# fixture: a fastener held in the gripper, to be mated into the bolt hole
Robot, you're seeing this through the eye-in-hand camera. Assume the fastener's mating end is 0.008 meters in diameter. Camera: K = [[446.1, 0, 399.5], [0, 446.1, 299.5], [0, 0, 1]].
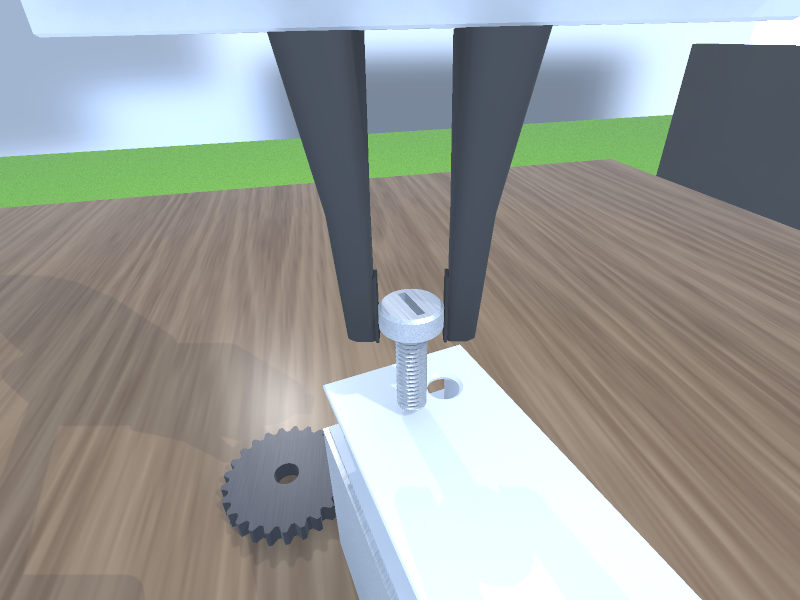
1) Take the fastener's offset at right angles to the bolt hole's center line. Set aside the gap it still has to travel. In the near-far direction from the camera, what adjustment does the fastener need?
Move it farther from the camera.
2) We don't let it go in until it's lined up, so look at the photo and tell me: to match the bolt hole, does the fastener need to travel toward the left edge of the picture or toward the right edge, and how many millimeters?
Toward the right edge, 8.5 mm
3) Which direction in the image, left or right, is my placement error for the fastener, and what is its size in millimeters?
Left, 8.5 mm
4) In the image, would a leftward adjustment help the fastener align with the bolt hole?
No
